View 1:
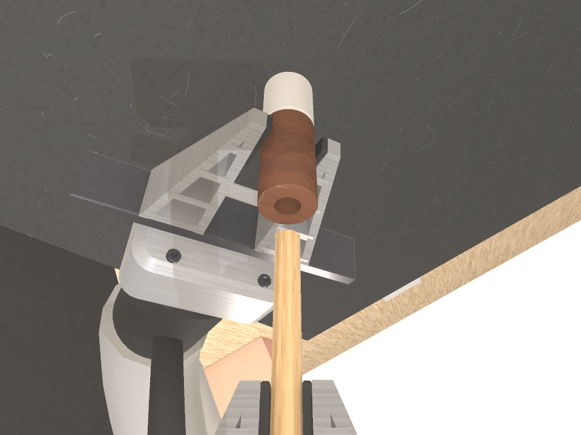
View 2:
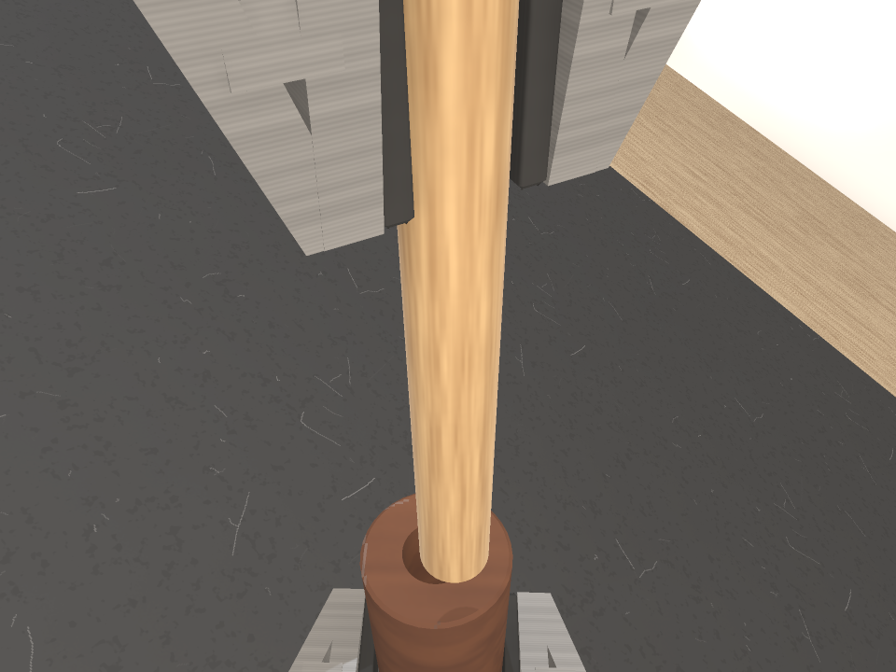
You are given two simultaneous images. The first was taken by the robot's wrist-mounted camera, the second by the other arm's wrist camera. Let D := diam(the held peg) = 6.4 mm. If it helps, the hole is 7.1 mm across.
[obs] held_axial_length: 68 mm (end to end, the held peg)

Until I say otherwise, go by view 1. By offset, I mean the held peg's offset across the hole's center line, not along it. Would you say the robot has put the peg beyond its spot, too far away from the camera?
Yes
